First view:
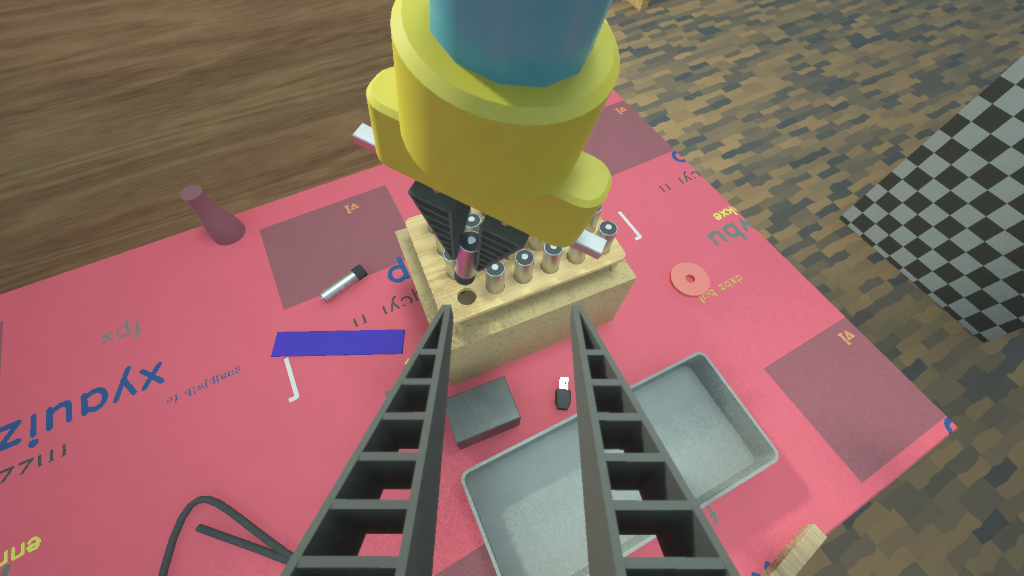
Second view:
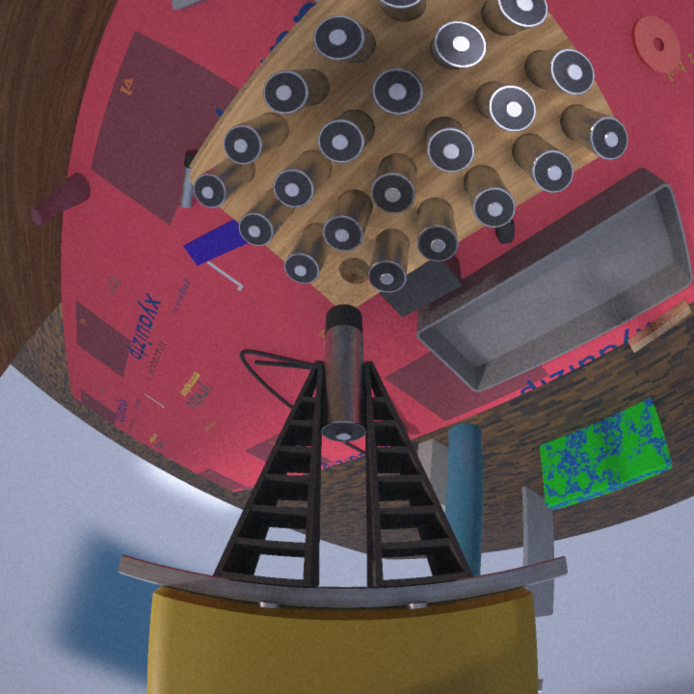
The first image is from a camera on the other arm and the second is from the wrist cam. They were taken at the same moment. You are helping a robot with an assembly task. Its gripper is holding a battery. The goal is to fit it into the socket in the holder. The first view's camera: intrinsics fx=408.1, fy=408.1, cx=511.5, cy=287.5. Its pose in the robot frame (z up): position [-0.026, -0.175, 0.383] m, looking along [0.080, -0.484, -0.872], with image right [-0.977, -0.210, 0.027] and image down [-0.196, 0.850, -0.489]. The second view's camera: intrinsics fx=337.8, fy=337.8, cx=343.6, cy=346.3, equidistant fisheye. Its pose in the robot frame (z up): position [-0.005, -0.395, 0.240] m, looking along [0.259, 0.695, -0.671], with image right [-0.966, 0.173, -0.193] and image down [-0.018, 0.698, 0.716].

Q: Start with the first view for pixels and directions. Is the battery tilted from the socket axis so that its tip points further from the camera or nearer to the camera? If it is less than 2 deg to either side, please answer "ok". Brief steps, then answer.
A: Tip at (464, 275)
50 mm back along its center line: (471, 241)
If it were straight, that would be at (458, 231)
The difference has a component of 10.2 px nearer to the camera
At about 1.4 px/mm, that's 10.2 / 1.4 = 7.3 mm
Its tail end leans asin(7.3 / 50) = 8° that way, so its tip points further from the camera
Answer: further

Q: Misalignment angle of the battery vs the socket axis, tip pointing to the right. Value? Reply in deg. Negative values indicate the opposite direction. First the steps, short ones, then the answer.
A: Tip at (464, 275)
50 mm back along its center line: (471, 241)
If it were straight, that would be at (458, 231)
The difference has a component of 11.6 px to the right
At about 1.74 px/mm, that's 11.6 / 1.74 = 6.7 mm
Its tail end leans asin(6.7 / 50) = 8° that way, so its tip points to the left
Answer: -8
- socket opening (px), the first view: (466, 296)
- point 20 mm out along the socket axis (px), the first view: (464, 283)
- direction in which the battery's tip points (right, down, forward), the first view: [-0.18, 0.37, 0.91]
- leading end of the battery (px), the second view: (344, 316)
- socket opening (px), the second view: (354, 271)
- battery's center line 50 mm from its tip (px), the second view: (343, 433)
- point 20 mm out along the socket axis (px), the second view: (346, 297)
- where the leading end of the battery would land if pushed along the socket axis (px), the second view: (357, 272)
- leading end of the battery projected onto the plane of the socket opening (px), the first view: (467, 297)
